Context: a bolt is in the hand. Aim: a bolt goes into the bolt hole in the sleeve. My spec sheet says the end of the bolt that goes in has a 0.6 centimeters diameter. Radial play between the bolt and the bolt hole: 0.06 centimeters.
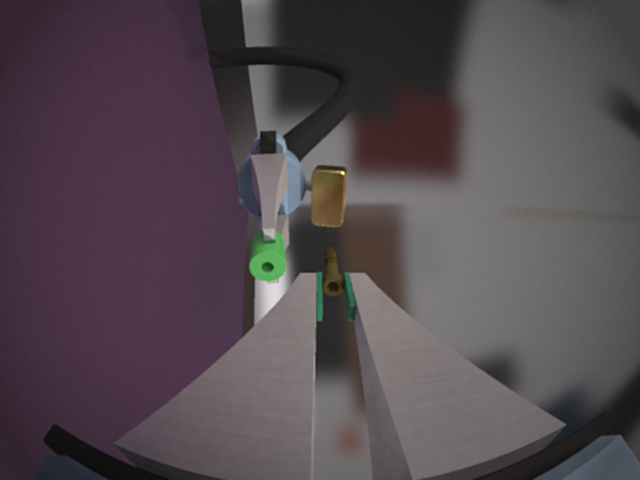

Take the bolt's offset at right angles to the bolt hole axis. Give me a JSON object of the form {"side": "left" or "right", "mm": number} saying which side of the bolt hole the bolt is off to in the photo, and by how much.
{"side": "right", "mm": 35.4}
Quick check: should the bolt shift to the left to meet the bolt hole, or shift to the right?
It should shift to the left.
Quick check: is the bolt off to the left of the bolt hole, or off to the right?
It's off to the right.
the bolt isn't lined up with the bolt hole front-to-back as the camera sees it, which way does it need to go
back, away from the camera
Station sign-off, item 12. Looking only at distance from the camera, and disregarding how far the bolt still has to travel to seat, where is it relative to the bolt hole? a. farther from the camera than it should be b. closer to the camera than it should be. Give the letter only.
b
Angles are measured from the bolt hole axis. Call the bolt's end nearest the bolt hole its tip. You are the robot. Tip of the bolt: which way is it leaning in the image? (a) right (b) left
a
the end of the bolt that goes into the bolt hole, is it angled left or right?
right
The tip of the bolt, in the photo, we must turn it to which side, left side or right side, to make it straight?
left
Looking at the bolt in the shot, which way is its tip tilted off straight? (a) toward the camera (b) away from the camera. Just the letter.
b
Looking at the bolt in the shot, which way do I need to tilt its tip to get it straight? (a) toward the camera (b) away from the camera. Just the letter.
a
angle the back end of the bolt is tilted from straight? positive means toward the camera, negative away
+12°
